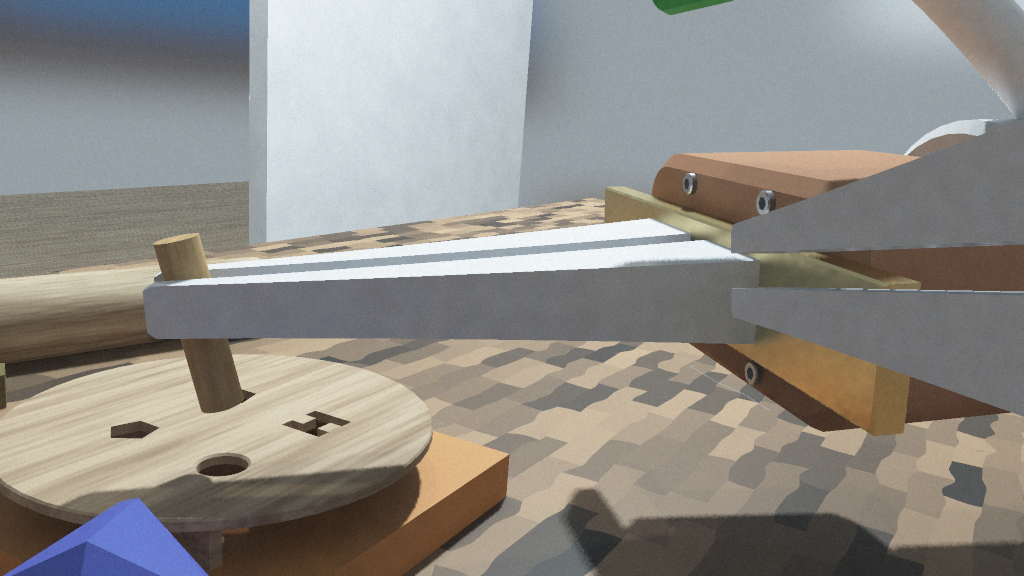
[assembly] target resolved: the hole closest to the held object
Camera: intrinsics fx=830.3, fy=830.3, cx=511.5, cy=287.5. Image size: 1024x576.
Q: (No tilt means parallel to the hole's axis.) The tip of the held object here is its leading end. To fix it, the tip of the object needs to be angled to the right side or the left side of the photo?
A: It needs to be angled to the left side.
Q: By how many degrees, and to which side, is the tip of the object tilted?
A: 14° to the right
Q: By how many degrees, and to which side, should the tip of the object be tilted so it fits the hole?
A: 14° to the left
